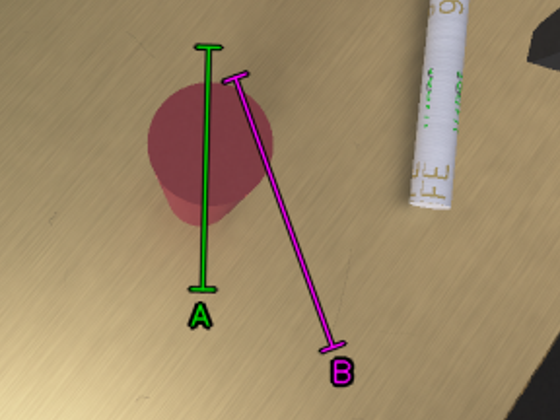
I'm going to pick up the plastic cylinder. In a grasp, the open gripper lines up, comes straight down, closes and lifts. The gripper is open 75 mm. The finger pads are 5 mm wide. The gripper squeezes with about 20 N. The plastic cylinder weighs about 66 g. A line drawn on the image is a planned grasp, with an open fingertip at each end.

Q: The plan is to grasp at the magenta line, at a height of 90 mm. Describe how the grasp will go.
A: A finger catches its edge, and pushes it aside.
